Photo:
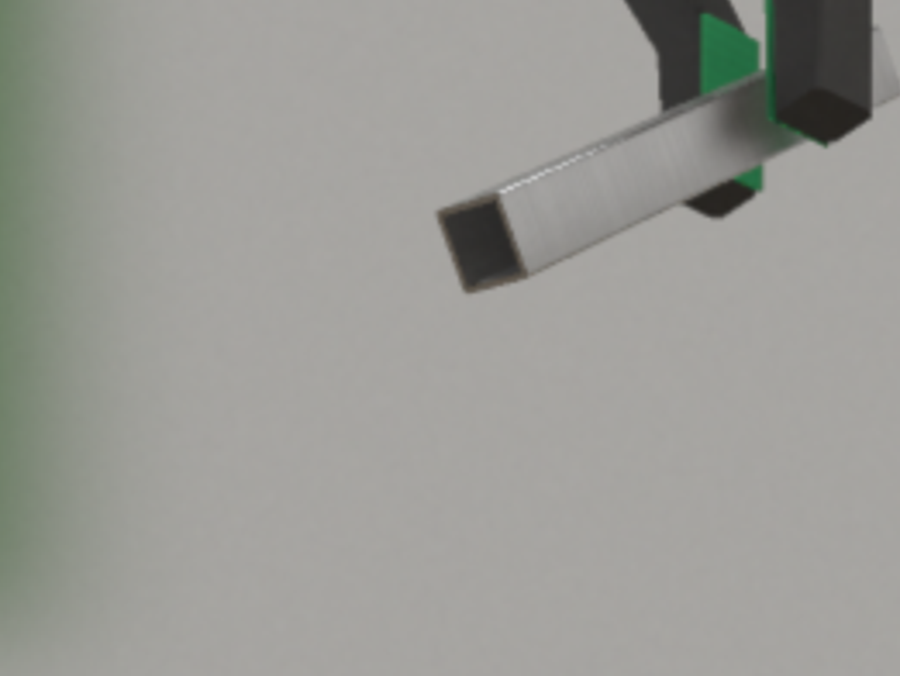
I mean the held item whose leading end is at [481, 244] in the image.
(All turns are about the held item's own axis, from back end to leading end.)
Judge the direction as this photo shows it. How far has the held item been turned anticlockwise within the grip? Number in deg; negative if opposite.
-15
